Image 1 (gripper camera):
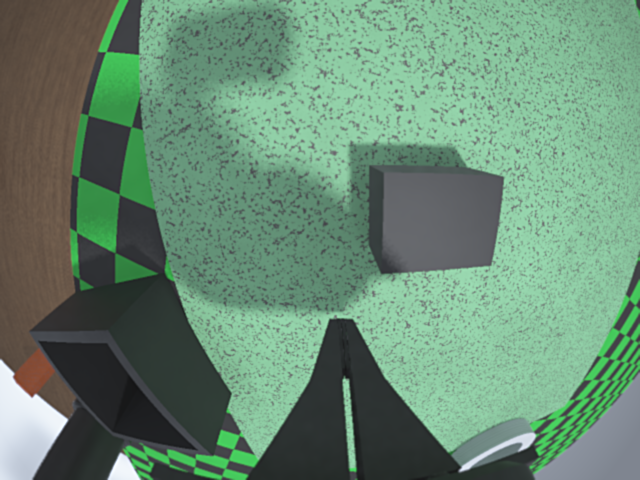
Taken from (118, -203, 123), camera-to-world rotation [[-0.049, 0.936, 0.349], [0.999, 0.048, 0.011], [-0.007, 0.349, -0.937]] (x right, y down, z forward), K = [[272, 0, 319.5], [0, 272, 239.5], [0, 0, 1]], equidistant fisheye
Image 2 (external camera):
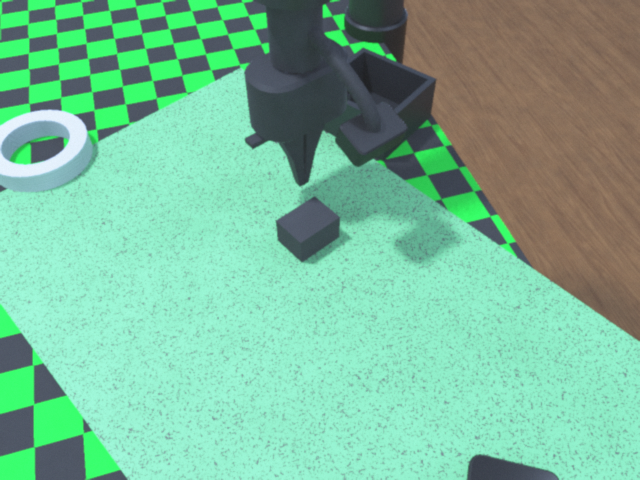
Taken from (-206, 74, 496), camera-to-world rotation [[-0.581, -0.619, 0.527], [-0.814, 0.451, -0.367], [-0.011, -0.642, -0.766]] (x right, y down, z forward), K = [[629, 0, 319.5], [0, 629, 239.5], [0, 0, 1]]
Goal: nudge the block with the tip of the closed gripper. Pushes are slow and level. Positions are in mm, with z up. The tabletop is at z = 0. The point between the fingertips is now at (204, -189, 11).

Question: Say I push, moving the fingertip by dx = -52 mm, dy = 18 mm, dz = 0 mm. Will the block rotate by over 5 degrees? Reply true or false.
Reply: true

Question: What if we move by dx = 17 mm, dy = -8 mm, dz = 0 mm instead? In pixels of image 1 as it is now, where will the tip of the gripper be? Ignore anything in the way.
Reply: (324, 346)
